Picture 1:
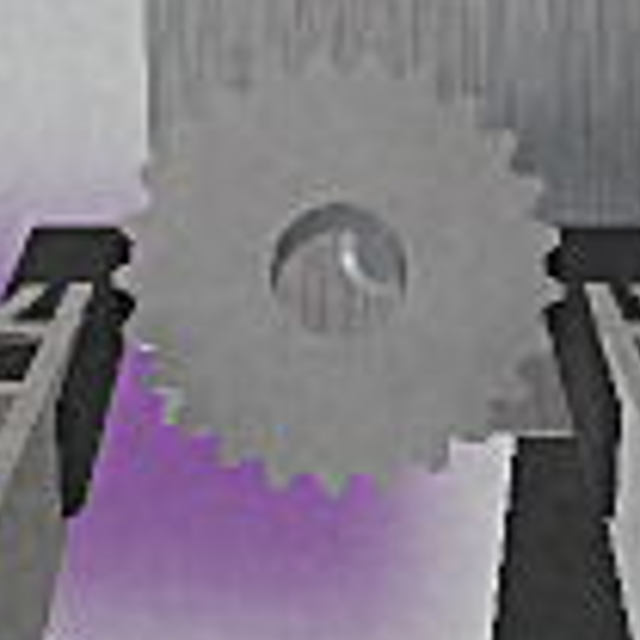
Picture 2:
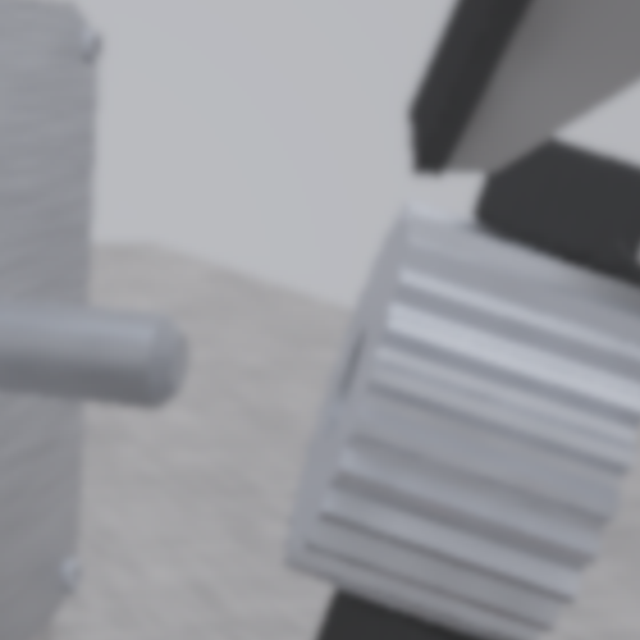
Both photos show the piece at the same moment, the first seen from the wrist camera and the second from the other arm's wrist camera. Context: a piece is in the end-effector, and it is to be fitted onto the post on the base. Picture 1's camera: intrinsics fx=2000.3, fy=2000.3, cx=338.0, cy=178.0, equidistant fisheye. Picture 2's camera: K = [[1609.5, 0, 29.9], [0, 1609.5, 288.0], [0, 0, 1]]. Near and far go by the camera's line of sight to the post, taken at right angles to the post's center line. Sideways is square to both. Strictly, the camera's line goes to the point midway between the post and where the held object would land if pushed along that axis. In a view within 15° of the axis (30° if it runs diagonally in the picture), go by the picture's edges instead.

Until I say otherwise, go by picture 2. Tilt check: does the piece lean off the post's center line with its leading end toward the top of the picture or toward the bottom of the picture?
Up

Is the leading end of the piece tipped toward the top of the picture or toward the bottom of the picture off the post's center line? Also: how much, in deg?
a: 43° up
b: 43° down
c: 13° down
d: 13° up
d

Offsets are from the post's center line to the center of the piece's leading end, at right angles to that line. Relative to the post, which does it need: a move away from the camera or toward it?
away

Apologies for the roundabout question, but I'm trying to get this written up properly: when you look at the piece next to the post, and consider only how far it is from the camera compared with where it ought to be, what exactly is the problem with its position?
It's too close to the camera

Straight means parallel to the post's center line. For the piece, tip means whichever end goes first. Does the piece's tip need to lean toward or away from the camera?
It needs to lean away from the camera.

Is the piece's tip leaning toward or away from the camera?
It's leaning toward the camera.

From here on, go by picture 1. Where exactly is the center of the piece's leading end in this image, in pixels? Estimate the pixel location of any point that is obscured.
[338, 290]

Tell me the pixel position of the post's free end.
[382, 252]

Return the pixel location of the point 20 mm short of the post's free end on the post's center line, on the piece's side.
[332, 277]

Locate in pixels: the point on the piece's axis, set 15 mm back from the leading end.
[338, 278]

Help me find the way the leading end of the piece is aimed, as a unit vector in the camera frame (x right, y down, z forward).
[0.00, 0.13, 0.99]

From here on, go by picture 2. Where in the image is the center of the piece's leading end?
[346, 383]

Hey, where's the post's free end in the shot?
[180, 363]

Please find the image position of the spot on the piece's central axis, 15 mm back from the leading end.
[489, 431]

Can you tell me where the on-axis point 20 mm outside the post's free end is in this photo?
[370, 382]

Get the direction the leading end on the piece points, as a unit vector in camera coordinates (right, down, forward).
[-0.94, -0.32, 0.10]

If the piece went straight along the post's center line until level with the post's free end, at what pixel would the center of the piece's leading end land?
[176, 365]

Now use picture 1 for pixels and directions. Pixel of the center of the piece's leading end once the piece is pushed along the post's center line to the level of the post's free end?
[382, 266]
